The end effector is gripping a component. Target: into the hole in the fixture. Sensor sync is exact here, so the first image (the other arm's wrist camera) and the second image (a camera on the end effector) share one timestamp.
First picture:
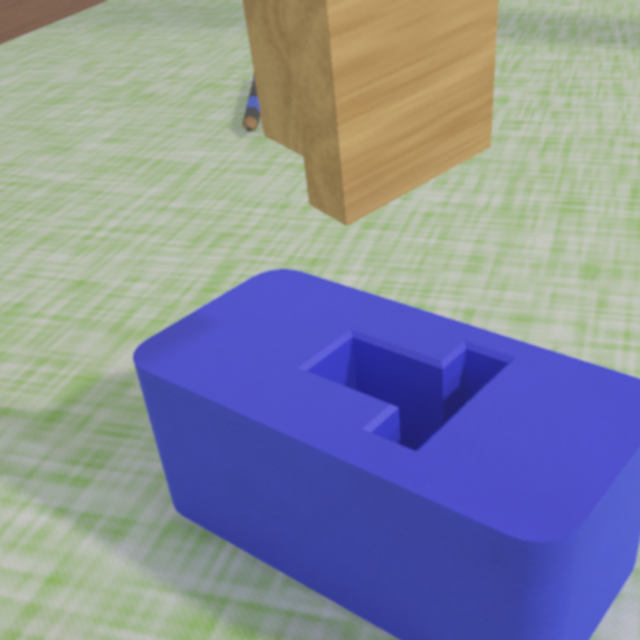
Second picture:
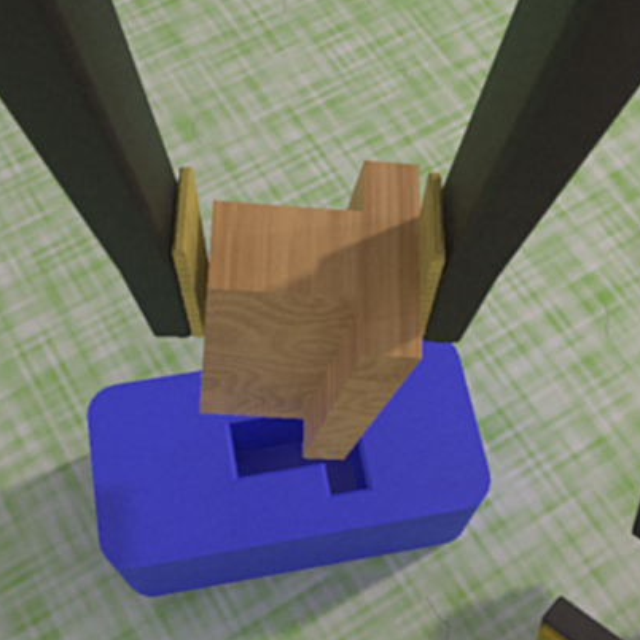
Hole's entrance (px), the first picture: [393, 373]
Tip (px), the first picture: [355, 150]
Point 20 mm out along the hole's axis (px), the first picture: [389, 278]
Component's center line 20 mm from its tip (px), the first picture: [345, 20]
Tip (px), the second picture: [273, 385]
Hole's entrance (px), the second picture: [294, 438]
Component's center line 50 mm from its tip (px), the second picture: [299, 306]
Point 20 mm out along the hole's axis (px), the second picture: [294, 411]
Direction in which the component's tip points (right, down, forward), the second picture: [-0.13, 0.31, 0.94]
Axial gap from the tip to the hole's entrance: 42.0 mm
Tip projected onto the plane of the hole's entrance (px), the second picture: [277, 446]
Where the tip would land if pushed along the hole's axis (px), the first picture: [370, 369]
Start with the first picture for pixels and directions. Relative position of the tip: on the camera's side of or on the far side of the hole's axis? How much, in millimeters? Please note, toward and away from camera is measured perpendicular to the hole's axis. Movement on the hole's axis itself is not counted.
Far side, 1.8 mm
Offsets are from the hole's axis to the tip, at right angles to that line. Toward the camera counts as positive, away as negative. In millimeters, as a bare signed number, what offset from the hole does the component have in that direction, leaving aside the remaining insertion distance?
-1.8
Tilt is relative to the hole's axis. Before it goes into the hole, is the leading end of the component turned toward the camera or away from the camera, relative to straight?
away
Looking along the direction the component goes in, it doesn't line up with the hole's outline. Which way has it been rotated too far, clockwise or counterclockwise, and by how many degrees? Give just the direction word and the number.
clockwise 11
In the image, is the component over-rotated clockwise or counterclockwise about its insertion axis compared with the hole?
clockwise
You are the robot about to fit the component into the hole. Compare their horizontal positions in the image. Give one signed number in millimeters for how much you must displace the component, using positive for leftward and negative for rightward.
-4.4 mm
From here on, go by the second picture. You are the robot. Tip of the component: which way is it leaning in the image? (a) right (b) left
b
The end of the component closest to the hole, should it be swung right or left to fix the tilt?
It should be swung right.
